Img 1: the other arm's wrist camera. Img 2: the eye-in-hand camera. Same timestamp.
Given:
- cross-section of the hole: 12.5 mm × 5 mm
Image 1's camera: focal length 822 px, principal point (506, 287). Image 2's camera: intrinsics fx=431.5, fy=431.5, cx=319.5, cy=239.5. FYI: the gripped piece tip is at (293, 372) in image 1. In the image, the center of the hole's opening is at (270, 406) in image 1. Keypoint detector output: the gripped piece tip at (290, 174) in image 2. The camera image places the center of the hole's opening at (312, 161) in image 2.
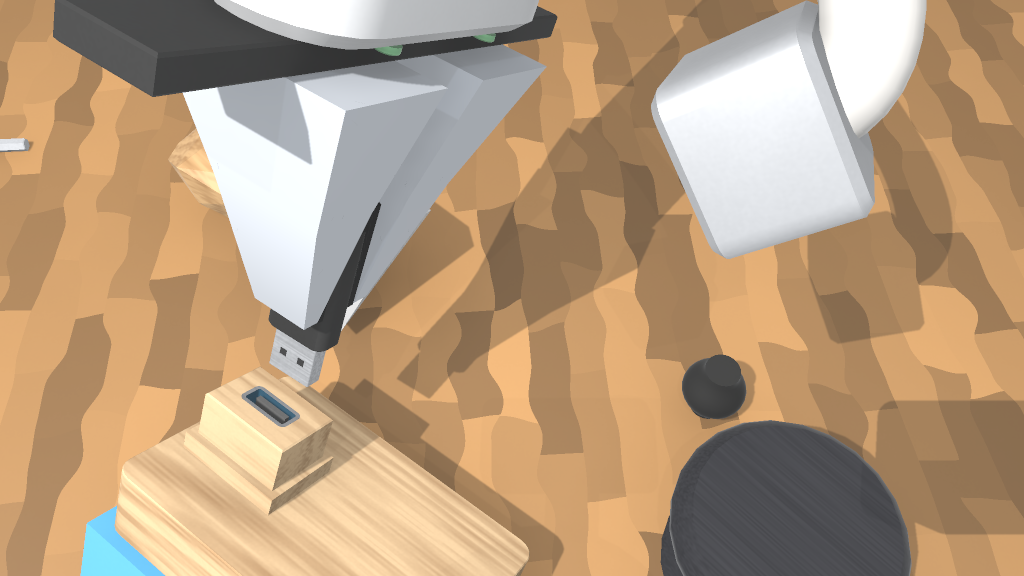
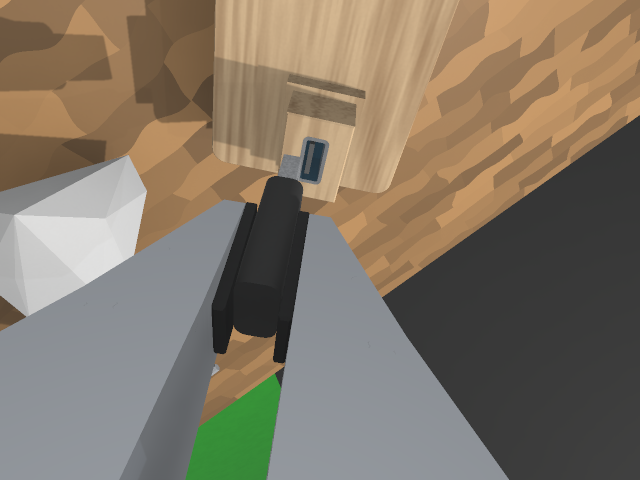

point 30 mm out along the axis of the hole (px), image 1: (294, 307)
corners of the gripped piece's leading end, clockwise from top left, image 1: (268, 363), (281, 356), (318, 380), (306, 388)
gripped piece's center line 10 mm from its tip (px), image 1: (301, 338)
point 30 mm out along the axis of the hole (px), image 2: (299, 235)
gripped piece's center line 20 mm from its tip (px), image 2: (277, 227)
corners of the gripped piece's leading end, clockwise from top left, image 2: (283, 153), (302, 156), (296, 194), (280, 191)
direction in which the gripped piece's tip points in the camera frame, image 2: [0.10, -0.70, 0.71]
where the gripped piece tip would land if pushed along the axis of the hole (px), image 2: (295, 155)
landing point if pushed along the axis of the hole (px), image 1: (286, 399)

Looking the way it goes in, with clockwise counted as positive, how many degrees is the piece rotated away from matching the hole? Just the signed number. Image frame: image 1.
-2.6

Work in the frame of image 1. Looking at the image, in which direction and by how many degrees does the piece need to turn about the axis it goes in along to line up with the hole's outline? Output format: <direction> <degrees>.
clockwise 2.6

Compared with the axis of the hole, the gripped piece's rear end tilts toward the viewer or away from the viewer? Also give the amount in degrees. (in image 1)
away, 1.6°

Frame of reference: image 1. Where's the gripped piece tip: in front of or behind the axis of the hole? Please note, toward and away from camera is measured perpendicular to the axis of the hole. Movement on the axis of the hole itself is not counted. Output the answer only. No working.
behind

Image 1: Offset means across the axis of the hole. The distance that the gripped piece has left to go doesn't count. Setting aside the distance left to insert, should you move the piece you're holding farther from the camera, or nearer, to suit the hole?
Nearer

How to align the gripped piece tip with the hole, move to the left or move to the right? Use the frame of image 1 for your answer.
left

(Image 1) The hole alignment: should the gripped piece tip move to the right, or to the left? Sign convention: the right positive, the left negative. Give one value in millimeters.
-3

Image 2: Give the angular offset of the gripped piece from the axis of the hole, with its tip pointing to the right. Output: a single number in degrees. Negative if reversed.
0.6

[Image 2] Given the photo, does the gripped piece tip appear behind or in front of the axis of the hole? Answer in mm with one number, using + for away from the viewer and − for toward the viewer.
-1

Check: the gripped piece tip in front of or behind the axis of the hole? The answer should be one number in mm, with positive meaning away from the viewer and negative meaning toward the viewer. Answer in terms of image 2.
-1
